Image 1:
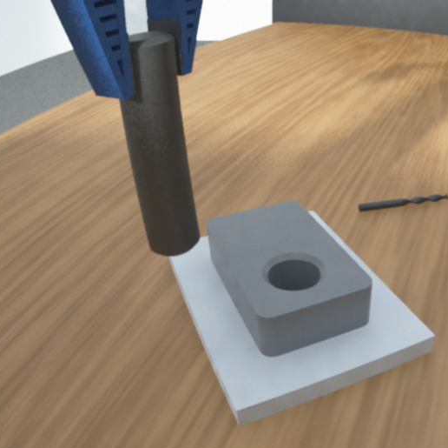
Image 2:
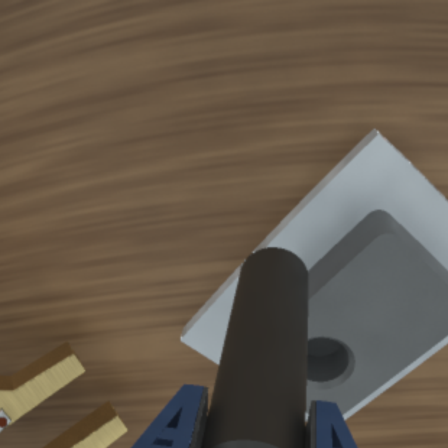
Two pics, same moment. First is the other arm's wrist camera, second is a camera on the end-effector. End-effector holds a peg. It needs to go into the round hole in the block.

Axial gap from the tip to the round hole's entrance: 10.4 mm
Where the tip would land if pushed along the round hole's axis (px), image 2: (275, 258)
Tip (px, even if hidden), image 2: (274, 274)
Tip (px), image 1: (175, 244)
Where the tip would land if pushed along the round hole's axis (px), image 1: (179, 266)
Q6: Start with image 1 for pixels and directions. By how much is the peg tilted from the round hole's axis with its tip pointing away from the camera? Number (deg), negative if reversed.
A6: 2
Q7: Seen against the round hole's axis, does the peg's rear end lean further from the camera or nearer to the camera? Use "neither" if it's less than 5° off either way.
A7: neither
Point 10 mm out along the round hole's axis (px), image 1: (293, 248)
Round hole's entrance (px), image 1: (293, 270)
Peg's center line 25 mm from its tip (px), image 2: (268, 322)
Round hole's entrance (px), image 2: (321, 364)
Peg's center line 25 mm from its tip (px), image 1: (163, 184)
